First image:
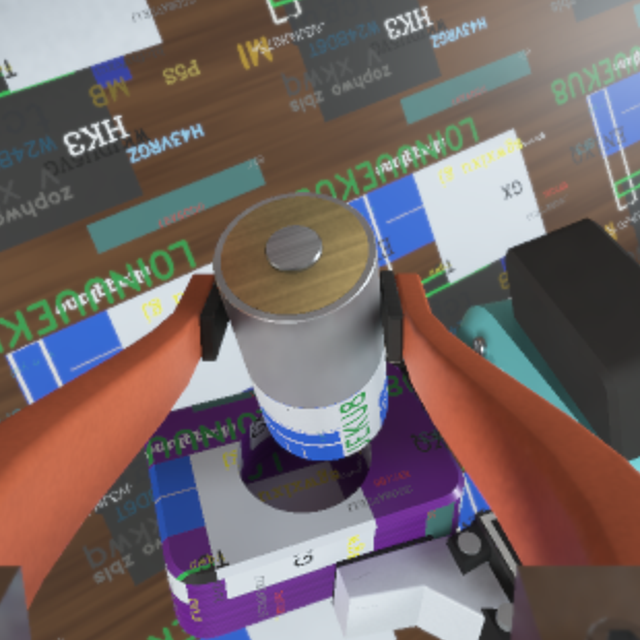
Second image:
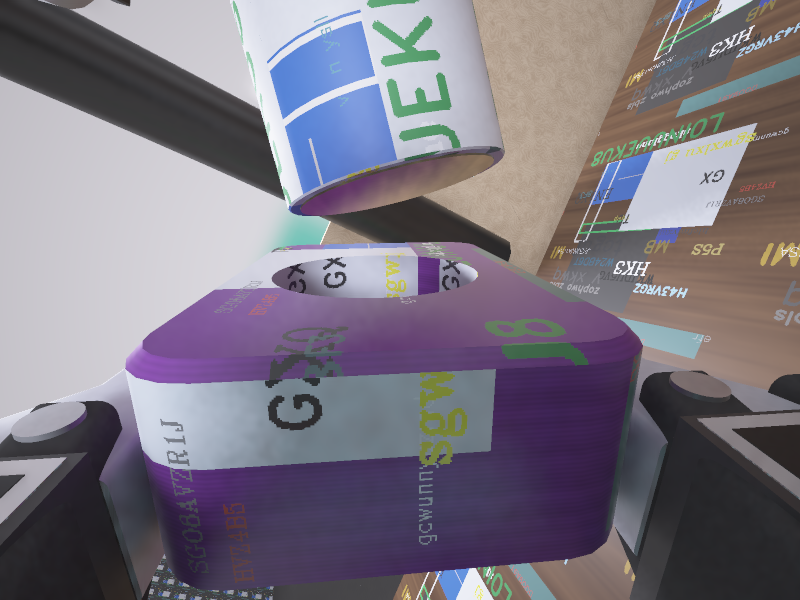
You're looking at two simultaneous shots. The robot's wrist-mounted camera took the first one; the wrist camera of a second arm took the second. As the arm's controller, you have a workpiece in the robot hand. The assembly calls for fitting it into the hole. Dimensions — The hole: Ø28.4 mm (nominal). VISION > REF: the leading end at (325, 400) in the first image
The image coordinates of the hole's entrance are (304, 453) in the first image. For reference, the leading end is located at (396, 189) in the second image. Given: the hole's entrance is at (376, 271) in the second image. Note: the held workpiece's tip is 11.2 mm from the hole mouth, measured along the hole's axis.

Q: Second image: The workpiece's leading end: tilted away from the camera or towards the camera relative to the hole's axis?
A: Towards
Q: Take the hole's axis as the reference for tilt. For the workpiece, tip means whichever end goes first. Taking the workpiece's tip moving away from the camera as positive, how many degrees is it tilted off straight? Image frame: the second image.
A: -9.8°
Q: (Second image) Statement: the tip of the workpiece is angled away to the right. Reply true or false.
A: true
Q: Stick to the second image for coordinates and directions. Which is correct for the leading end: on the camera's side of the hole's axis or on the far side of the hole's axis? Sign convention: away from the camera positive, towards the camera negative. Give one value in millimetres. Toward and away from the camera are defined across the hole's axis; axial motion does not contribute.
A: -5.5
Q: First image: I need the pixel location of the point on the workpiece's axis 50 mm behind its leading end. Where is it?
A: (294, 251)
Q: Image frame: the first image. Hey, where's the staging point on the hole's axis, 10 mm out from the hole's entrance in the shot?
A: (303, 420)
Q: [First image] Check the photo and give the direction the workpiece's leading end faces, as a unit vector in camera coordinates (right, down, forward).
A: [0.09, 0.66, 0.74]
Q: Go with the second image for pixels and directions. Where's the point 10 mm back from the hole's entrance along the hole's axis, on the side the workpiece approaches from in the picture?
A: (374, 198)
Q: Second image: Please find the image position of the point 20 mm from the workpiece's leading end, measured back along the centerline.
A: (354, 17)
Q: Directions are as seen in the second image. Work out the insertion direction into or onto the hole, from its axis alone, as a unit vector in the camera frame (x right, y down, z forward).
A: [0.01, 0.96, 0.27]
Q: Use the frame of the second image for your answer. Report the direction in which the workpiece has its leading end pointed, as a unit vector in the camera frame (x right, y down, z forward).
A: [0.25, 0.96, 0.11]
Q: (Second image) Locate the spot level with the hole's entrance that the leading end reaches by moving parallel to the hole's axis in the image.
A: (397, 279)
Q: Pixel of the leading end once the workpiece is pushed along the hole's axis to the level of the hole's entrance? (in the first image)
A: (325, 436)
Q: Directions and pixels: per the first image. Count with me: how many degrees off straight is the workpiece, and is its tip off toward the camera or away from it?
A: 15.5 degrees, away from the camera.
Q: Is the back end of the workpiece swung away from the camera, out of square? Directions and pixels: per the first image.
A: No
